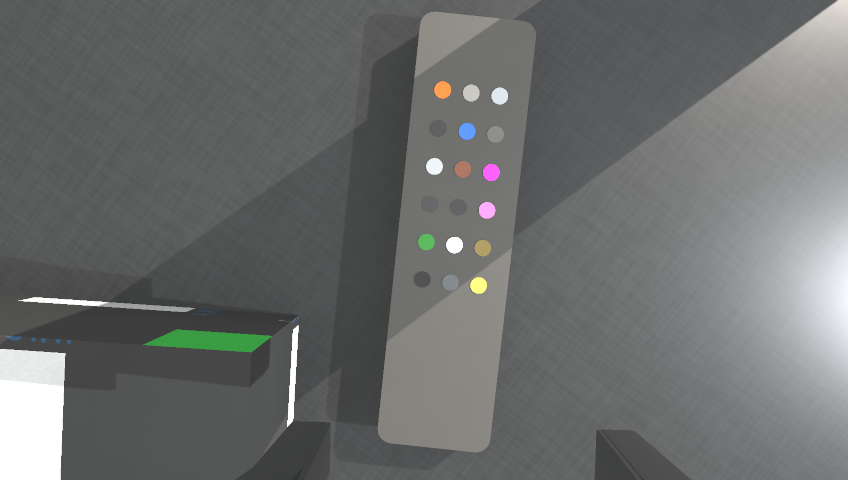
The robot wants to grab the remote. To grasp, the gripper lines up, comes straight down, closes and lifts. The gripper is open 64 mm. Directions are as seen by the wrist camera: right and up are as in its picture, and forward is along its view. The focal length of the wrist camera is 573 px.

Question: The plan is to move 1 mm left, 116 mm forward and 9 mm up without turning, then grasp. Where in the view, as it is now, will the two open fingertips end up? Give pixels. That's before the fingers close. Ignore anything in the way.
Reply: [369, 339] and [513, 342]

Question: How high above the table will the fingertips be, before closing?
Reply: 9 mm

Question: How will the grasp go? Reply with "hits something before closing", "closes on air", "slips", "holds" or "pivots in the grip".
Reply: holds
